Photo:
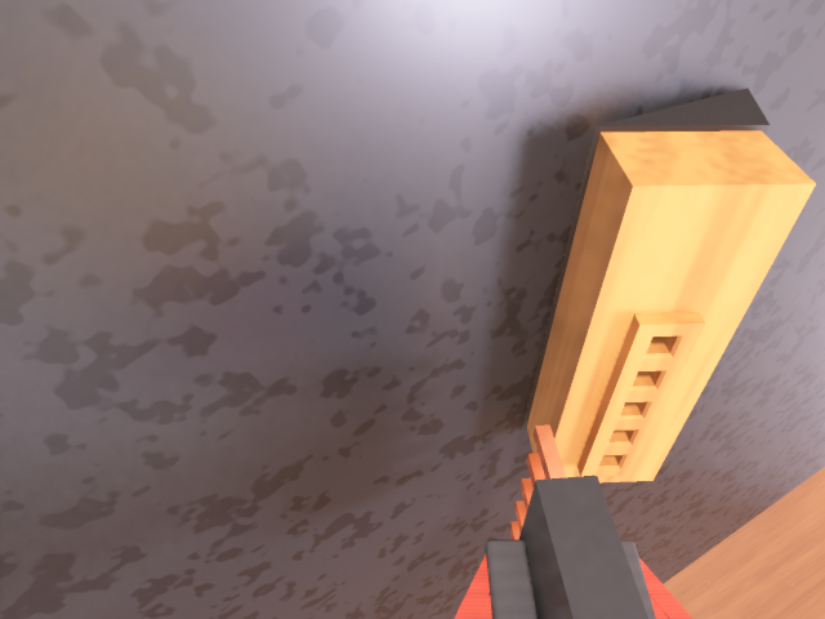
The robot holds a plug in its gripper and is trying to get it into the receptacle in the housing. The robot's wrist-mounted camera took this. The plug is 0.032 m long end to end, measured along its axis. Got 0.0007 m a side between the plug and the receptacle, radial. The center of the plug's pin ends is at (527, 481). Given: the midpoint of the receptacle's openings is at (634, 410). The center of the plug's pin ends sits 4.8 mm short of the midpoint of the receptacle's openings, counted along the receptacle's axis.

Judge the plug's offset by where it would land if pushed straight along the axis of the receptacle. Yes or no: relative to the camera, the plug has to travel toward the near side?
Yes
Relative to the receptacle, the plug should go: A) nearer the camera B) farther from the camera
A
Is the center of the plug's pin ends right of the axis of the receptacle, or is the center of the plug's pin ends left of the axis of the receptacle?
left
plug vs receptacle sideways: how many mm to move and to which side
21 mm, right
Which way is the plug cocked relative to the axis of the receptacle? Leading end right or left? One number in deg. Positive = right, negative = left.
-2
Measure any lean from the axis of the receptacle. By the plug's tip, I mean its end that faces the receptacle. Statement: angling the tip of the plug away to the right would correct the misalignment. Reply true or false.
true
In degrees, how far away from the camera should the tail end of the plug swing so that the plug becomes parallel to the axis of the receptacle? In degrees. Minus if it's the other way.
-1
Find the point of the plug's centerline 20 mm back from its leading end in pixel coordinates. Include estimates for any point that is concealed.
(557, 597)
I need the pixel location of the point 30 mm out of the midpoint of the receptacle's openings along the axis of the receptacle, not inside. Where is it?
(707, 591)
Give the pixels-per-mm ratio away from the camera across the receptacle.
3.3
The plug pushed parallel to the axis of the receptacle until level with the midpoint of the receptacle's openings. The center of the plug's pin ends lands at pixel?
(522, 458)
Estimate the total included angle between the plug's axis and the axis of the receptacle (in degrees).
2 degrees
